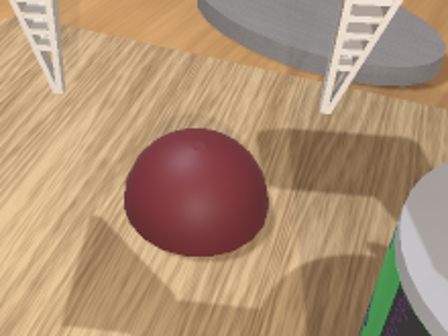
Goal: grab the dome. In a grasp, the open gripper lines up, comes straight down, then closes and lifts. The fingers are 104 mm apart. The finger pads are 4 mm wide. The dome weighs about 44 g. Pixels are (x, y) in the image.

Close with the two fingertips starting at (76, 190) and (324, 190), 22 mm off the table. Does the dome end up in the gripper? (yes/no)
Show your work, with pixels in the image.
Way in: clear.
The fingers overlap it by 9 mm from their tips.
They meet a corner or a slope.
That's too steep for friction to hold.
Answer: no
